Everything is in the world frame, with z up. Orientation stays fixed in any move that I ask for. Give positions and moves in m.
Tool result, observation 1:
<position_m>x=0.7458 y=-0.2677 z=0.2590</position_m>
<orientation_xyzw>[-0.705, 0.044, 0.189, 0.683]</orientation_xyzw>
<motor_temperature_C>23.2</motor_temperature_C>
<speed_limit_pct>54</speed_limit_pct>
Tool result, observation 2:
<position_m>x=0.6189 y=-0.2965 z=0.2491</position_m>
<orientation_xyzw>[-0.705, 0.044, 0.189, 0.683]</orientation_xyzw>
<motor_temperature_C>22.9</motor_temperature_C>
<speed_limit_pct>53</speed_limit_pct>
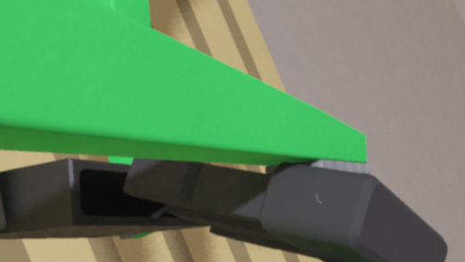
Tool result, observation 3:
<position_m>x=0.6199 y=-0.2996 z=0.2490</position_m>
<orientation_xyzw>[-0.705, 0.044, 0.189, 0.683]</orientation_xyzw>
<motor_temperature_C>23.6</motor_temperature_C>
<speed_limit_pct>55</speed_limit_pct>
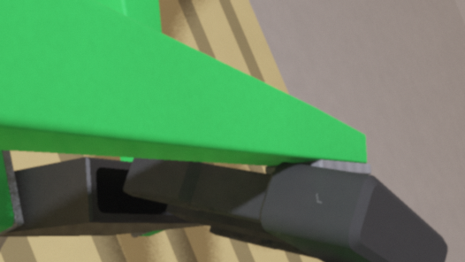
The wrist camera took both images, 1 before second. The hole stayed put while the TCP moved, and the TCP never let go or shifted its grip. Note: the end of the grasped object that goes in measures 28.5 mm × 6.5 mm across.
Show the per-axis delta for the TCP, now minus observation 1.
x=-0.1259 y=-0.0319 z=-0.0100
